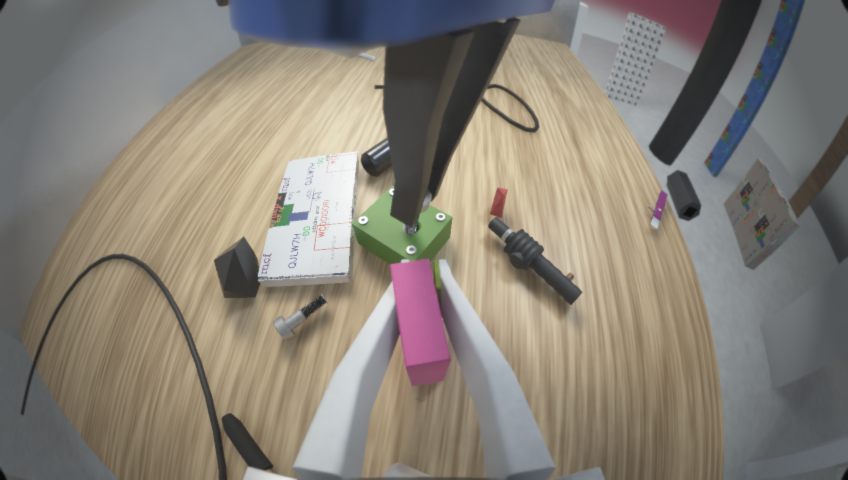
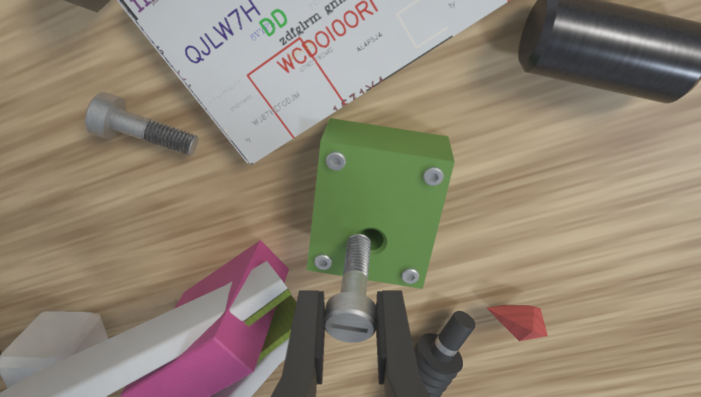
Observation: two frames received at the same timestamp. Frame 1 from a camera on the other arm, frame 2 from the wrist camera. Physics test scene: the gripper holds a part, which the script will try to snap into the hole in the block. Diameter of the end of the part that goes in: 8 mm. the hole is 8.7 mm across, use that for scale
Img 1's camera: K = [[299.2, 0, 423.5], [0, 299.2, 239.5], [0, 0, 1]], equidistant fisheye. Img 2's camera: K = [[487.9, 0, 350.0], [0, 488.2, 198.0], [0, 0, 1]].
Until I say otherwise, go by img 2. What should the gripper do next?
Swing the part's back end 11° to the near side, pivoting on its tip. Shift the part 3.8 mm right. Then push it straight in.
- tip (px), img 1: (409, 229)
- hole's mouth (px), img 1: (412, 226)
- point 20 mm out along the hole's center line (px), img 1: (411, 204)
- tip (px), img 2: (359, 242)
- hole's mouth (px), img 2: (370, 241)
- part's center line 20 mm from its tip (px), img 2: (354, 287)
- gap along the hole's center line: 0.8 mm
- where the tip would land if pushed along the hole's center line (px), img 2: (359, 240)
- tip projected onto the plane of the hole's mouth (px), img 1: (409, 230)
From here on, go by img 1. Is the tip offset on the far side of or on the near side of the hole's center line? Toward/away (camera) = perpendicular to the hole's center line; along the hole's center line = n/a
near side
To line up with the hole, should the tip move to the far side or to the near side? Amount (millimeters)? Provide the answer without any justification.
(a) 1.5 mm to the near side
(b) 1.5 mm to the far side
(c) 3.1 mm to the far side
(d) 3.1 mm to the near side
c
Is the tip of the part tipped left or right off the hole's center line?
left
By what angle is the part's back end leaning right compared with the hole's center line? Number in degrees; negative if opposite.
+9
